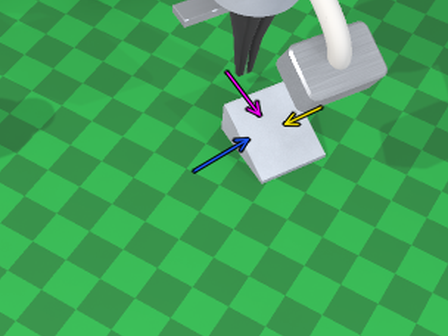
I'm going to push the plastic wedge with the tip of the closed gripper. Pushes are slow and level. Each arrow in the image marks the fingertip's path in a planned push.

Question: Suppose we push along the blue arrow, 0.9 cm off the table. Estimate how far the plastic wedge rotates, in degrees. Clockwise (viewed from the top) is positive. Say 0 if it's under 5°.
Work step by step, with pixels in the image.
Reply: The push goes from (194, 171) to (247, 139).
In the image, it goes mostly right.
The center of mass is at (268, 127).
The push's line passes through the center of mass.
Pushing right, through the center of mass, slides it with almost no turn.
Answer: 0
